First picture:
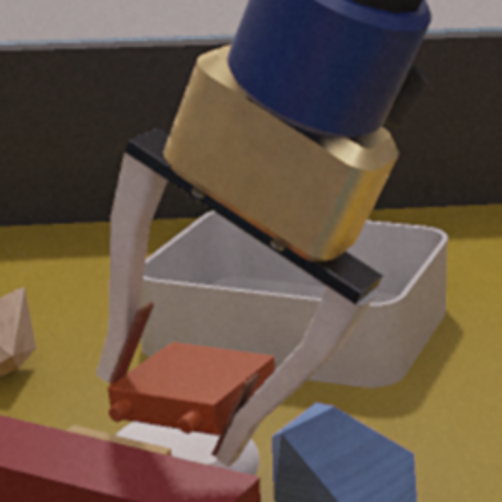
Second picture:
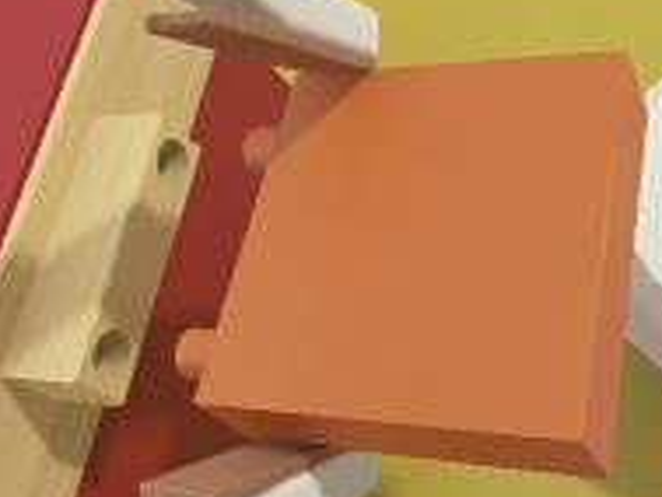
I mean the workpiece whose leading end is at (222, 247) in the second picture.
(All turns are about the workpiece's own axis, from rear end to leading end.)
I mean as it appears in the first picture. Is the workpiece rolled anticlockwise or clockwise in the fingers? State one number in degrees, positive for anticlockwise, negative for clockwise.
28.8
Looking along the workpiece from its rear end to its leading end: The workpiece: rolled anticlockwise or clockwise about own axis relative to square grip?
Clockwise
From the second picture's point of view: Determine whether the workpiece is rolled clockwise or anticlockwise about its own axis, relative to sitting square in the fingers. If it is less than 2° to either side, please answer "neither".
Clockwise
